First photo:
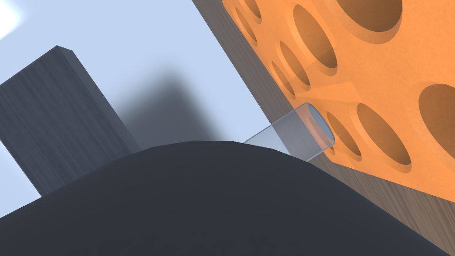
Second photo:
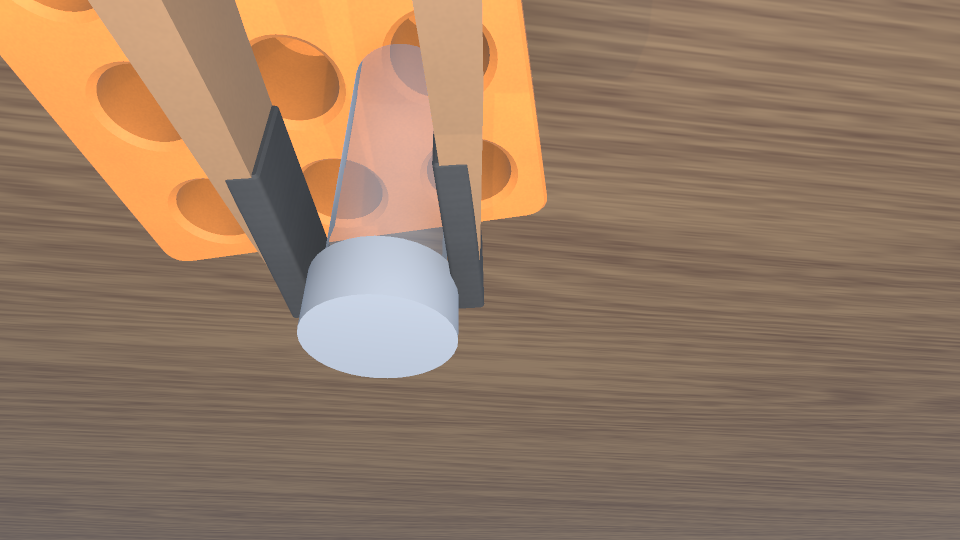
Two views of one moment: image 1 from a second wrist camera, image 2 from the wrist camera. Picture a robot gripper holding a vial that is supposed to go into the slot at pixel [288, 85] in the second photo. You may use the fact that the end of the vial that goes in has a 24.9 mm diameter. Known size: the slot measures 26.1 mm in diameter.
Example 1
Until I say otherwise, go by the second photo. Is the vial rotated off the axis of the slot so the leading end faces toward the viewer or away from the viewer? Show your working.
If it were straight, the vial would be seen about 35° from end-on
It's seen about 37° from end-on
Its tail end leans 37 - 35 = 2° away from the viewer, so its leading end points toward the viewer
Final answer: Toward

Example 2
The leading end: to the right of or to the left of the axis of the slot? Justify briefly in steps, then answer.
Leading end at [404, 83], slot at [288, 85]
Gap along the axis ≈ 3.4 mm
Pushed straight in, it lands at [404, 75]
Its miss has a component of 112.2 px to the right
Scale that way ≈ 3.89 px/mm
Offset = 112.2 / 3.89 = 28.8 mm
Final answer: Right

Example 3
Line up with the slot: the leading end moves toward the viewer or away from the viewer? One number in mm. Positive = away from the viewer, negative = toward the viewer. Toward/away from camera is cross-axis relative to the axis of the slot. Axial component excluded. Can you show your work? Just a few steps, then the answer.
The second photo: leading end at [404, 83], slot at [288, 85]
The first photo: leading end at [320, 122], slot at [291, 65]
Let g be the gap along the axis, d the offset away from the second photo's camera, and s the offset to the right in the second photo
s ≈ 28.8 mm
In the second photo it looks -10.2 mm out along the axis: 0.61 g + 0.79 d - 0.1 s = -10.2
In the first photo it looks 3.3 mm out along the axis: 0.97 g + 0.22 d + 0.09 s = 3.3
Solving: g = 3.4 mm, d = -11.9 mm
Final answer: +11.9
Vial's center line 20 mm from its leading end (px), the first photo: [286, 144]
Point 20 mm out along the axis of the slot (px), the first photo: [257, 88]
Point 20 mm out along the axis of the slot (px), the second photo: [275, 133]
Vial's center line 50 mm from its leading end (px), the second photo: [389, 228]
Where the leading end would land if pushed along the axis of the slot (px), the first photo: [326, 118]
